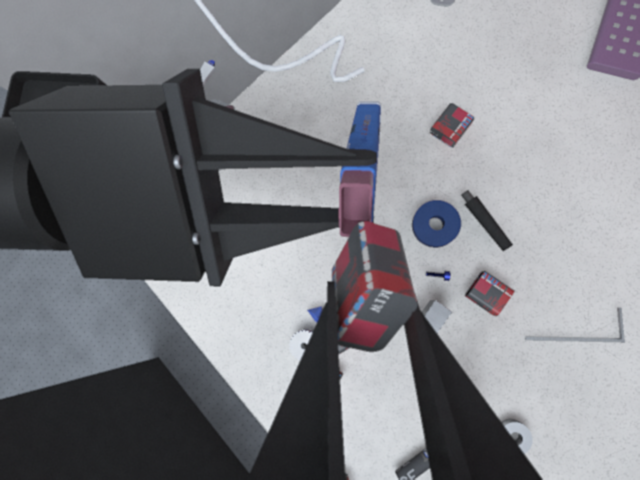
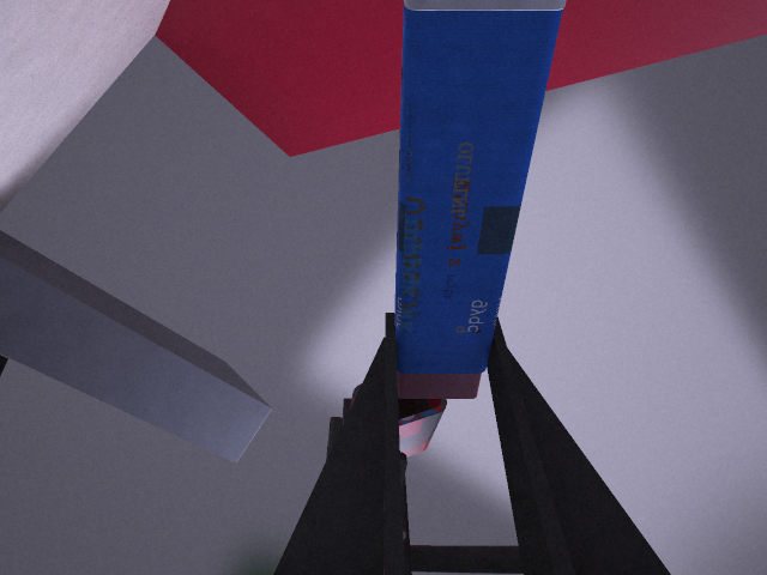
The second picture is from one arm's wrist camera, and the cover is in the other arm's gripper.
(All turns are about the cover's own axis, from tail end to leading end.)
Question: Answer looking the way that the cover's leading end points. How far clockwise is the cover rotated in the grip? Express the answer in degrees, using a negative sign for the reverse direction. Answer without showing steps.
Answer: 20

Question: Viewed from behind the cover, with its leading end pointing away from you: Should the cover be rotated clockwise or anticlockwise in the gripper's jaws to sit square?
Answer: anticlockwise

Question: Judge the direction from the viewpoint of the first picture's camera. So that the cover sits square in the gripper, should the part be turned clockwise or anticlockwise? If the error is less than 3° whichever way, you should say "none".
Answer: anticlockwise

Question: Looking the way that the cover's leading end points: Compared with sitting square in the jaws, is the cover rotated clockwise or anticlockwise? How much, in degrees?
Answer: clockwise, 20°
